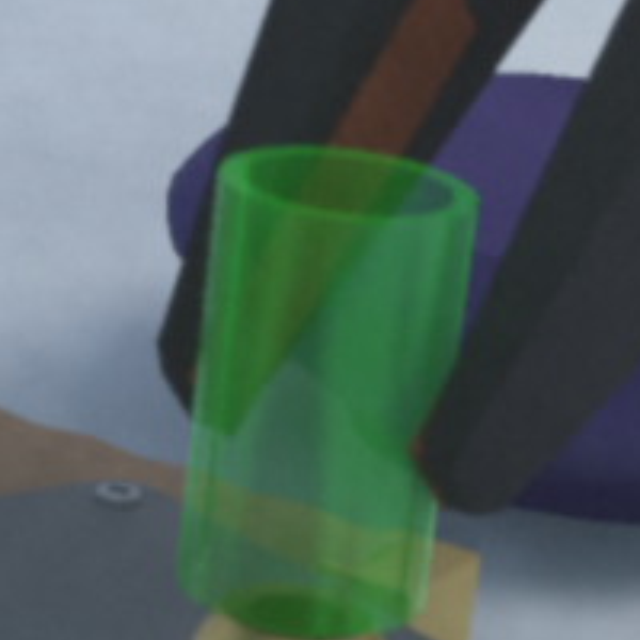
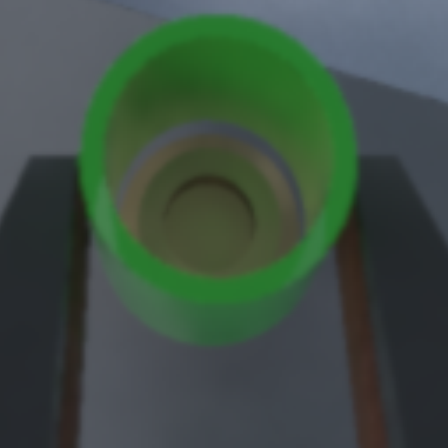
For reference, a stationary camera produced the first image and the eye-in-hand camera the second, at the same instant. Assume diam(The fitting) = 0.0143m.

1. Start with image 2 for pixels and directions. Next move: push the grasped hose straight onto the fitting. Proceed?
Yes. It's lined up and straight, so push it straight on.
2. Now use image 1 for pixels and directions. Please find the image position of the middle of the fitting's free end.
x=297, y=611
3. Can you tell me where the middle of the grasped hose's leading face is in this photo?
x=299, y=590
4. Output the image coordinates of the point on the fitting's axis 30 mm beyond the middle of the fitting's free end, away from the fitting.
x=346, y=207
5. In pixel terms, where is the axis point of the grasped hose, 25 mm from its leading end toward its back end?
x=340, y=254
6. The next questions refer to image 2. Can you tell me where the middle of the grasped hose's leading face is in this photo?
x=209, y=220
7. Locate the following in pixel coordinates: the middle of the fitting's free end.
x=209, y=223
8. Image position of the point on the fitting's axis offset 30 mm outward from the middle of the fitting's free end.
x=217, y=157
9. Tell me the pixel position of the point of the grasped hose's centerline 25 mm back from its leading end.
x=216, y=166
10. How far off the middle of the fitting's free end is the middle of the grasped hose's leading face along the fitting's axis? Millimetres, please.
2 mm
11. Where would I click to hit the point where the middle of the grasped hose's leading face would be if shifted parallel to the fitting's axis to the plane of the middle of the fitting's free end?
x=209, y=223
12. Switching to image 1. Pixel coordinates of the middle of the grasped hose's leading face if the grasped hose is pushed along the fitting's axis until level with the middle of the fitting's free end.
x=297, y=611
